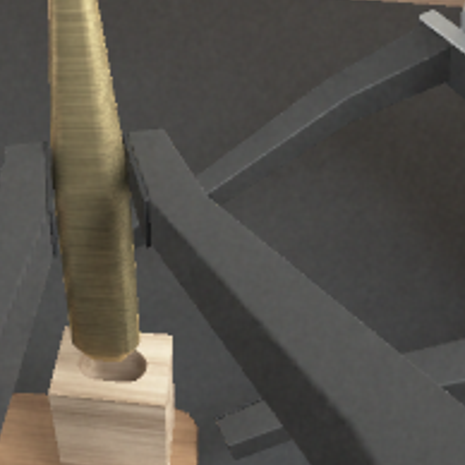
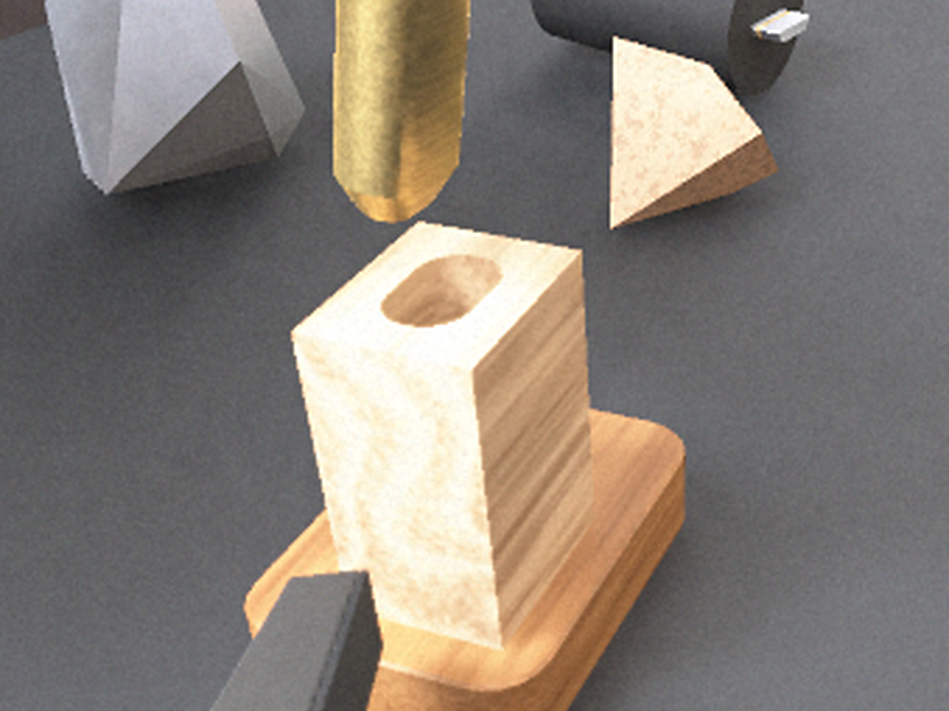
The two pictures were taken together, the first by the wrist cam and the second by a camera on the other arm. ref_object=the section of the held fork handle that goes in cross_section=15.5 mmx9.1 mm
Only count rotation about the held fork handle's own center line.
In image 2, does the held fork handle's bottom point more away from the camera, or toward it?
away

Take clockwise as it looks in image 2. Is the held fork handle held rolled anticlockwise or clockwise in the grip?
clockwise
